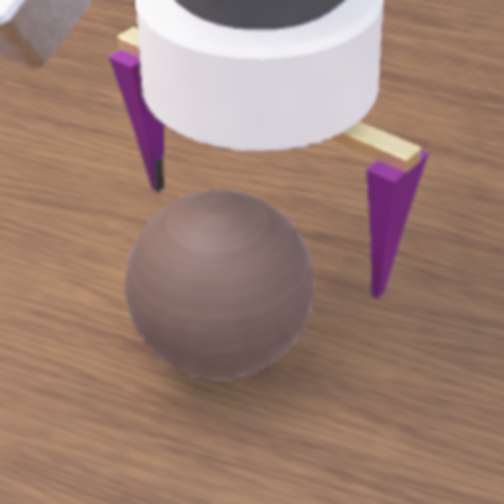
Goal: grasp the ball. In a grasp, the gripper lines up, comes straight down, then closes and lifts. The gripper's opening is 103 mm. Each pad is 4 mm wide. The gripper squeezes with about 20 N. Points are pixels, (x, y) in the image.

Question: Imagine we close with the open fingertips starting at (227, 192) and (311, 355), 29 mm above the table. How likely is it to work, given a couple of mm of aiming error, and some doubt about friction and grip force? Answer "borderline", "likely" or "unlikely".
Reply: borderline
